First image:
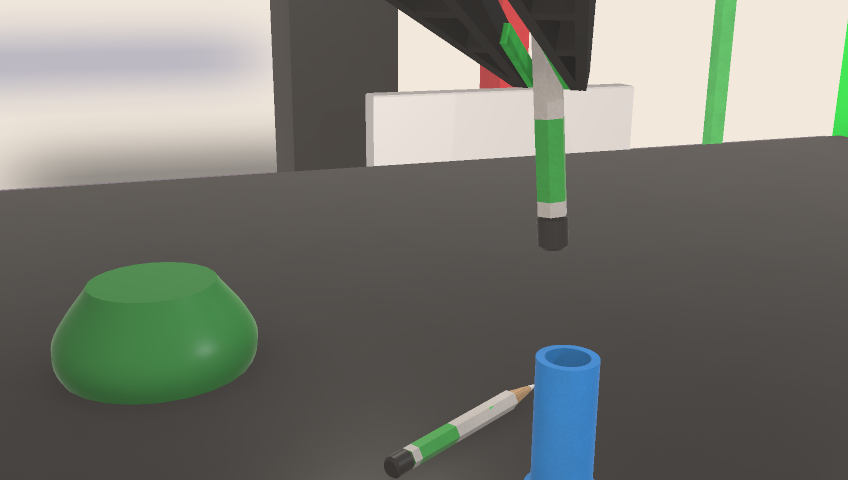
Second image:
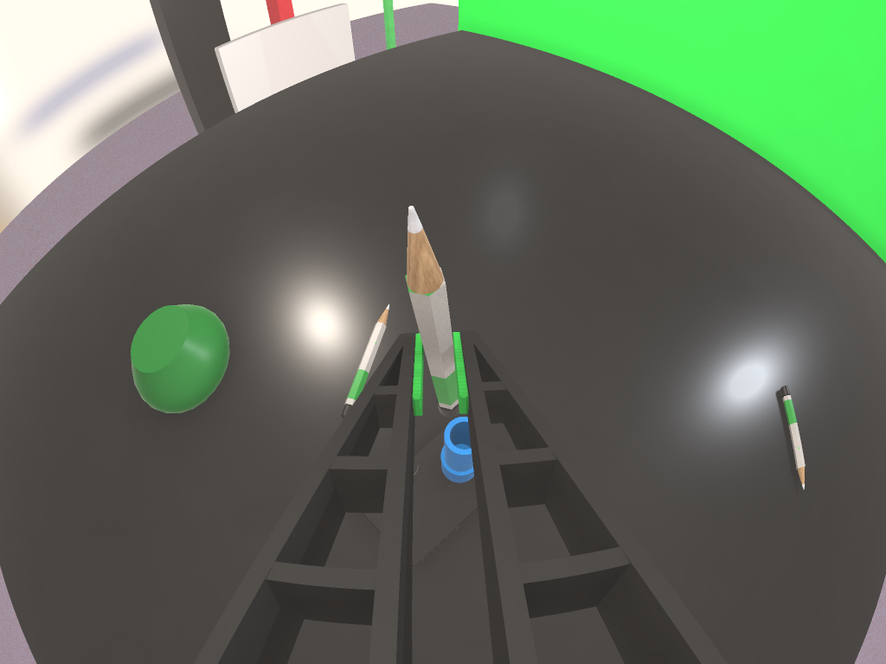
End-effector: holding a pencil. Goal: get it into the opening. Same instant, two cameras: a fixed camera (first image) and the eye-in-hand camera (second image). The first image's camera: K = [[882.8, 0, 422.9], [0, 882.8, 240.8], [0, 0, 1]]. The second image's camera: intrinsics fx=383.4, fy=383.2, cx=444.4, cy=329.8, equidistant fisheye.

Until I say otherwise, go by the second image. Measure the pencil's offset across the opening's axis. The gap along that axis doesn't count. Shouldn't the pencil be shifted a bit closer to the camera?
Yes
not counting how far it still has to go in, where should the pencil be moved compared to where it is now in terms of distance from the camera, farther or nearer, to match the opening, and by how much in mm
nearer, 2 mm
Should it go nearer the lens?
Yes
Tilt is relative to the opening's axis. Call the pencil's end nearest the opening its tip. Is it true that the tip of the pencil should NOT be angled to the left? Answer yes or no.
no
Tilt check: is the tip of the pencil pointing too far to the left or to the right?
right
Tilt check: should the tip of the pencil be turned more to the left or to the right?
left
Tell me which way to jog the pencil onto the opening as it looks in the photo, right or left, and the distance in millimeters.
Right, 7 millimeters
